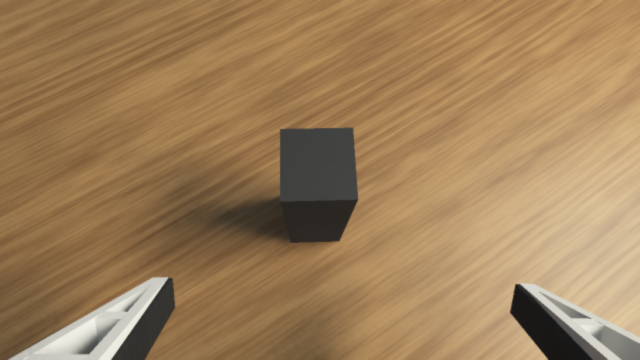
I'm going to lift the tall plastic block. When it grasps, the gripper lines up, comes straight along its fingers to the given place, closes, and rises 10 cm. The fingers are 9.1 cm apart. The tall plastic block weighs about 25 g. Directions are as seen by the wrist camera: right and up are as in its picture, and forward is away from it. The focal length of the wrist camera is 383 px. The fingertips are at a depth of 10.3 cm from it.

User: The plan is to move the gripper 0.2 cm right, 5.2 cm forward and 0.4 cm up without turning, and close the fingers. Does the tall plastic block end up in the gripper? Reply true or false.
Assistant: false

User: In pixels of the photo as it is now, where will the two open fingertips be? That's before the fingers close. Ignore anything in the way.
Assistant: [228, 245] and [452, 249]

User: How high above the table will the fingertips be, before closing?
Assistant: 0.5 cm
